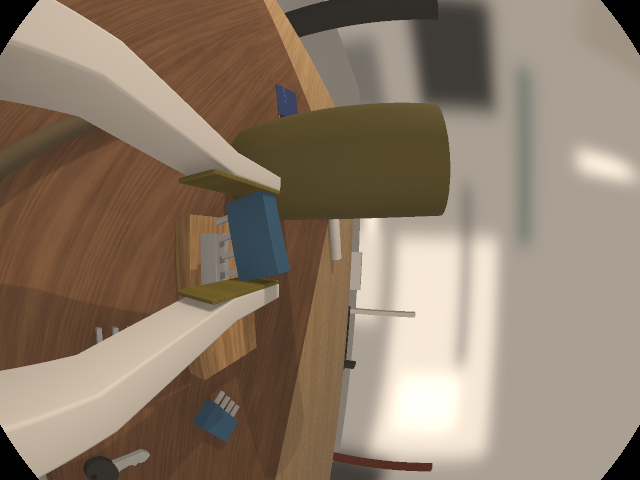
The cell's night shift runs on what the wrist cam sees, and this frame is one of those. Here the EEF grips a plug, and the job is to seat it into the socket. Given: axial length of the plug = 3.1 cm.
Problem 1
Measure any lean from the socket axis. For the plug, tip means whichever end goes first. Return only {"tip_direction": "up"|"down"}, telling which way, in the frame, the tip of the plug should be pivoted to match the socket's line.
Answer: {"tip_direction": "up"}
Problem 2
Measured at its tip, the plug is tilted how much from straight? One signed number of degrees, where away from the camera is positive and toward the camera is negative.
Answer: +3°
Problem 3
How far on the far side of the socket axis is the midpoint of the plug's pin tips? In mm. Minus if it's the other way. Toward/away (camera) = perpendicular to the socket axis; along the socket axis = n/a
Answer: -6
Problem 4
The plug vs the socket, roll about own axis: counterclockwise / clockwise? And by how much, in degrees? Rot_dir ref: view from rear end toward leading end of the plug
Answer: 0 degrees
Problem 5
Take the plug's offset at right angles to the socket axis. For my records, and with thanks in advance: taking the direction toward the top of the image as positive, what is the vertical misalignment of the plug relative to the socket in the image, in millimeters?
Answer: +9 mm
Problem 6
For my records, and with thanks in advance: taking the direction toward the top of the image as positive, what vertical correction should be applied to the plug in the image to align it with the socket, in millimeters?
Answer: -9 mm
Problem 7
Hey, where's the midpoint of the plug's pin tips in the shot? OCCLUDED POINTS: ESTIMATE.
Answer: [221, 247]
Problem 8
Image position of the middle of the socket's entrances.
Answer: [223, 267]
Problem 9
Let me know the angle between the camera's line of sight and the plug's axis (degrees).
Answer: 46
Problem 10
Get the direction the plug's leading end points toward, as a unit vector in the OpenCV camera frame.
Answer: [-0.91, 0.23, 0.35]
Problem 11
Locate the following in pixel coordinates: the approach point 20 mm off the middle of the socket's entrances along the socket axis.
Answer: [255, 271]
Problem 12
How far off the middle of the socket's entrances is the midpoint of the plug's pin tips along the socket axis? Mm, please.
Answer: 4 mm
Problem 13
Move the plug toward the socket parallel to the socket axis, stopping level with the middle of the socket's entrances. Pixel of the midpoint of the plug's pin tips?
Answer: [215, 247]
